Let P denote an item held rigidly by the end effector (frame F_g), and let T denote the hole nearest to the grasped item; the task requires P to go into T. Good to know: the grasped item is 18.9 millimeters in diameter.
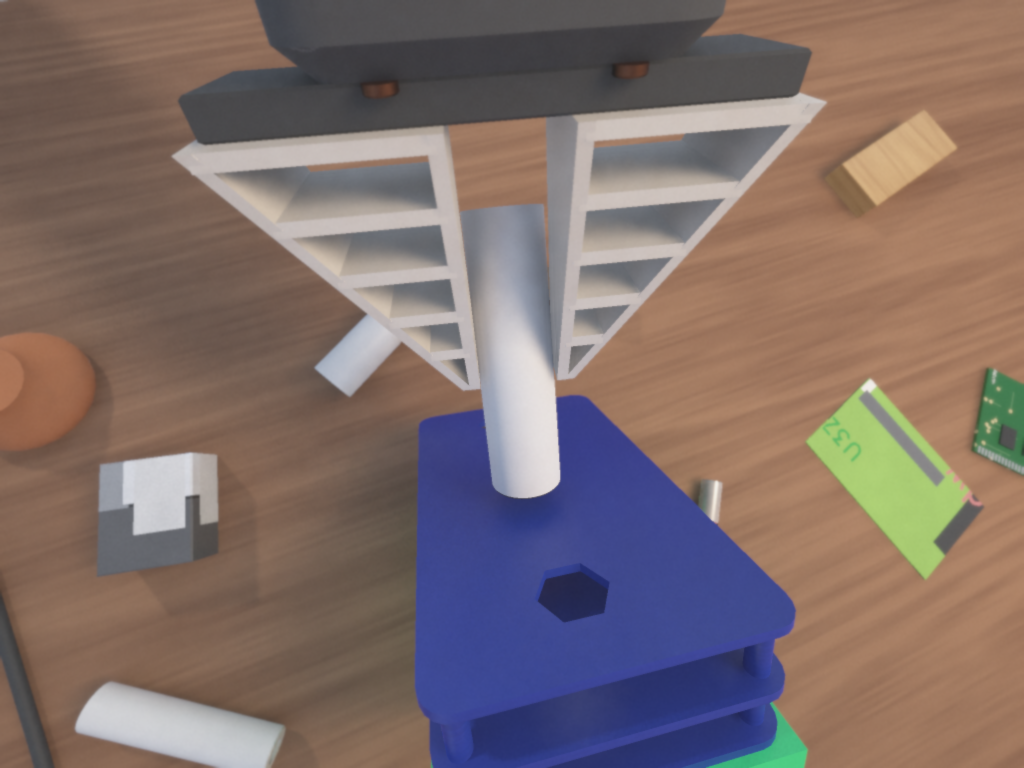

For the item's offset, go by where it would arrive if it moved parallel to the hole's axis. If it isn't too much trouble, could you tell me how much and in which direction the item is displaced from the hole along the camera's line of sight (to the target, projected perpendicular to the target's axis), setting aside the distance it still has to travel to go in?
8 mm toward the camera
